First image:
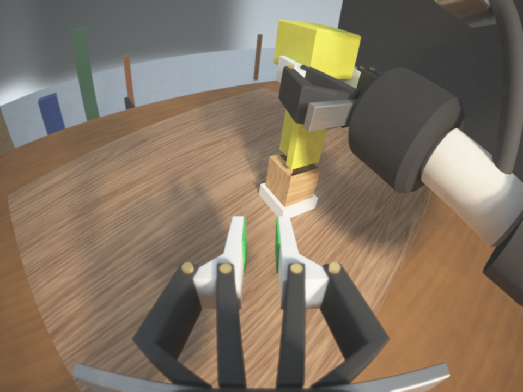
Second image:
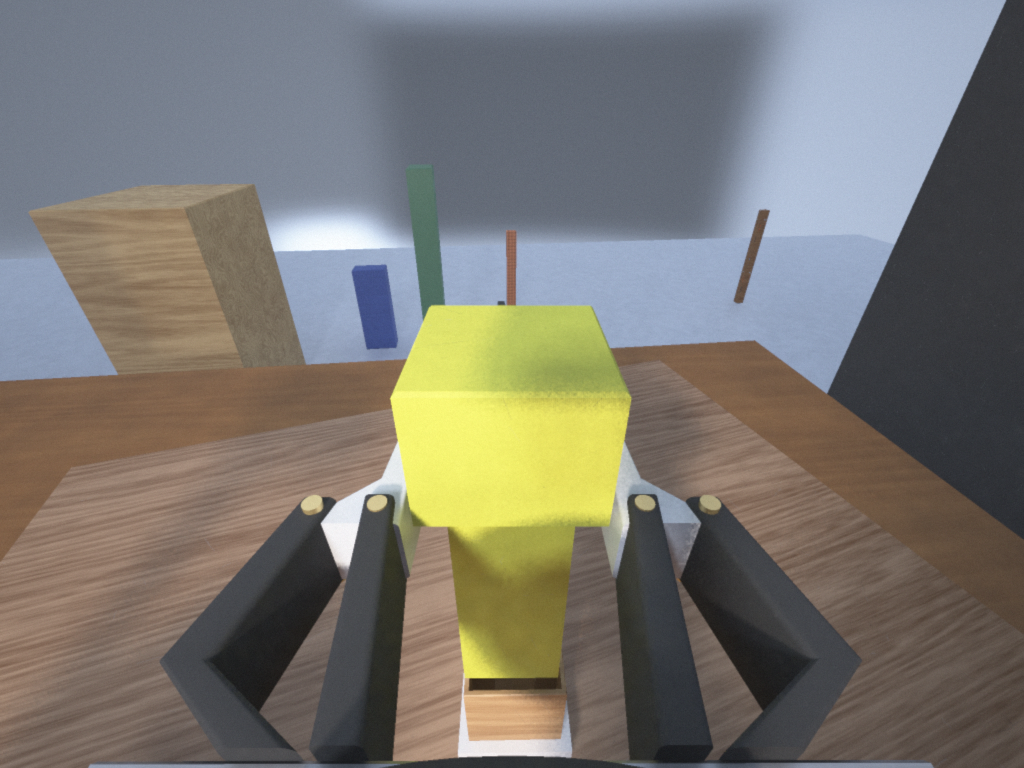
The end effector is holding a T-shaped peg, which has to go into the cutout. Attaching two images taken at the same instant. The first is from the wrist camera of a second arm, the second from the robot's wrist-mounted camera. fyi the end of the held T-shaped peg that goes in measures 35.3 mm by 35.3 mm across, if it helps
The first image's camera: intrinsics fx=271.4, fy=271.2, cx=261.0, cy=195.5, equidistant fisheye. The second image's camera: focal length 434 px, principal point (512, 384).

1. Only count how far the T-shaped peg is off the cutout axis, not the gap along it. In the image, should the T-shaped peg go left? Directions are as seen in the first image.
No

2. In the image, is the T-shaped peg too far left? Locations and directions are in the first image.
Yes
